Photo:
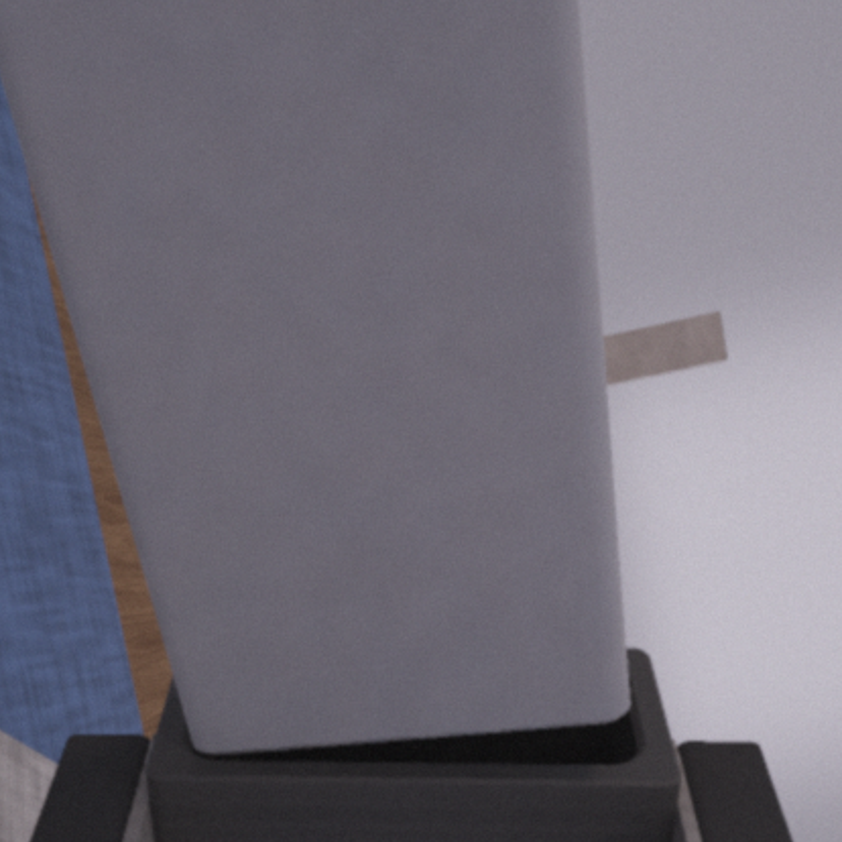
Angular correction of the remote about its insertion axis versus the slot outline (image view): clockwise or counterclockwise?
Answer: counterclockwise

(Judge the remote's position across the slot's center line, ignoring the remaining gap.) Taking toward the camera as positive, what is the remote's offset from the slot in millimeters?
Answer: 3.4 mm

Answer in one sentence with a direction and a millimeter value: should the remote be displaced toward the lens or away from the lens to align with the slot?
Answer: It should be displaced 3.4 mm away from the lens.

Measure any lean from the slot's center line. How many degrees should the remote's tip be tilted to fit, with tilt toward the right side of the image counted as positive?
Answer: -9.0°
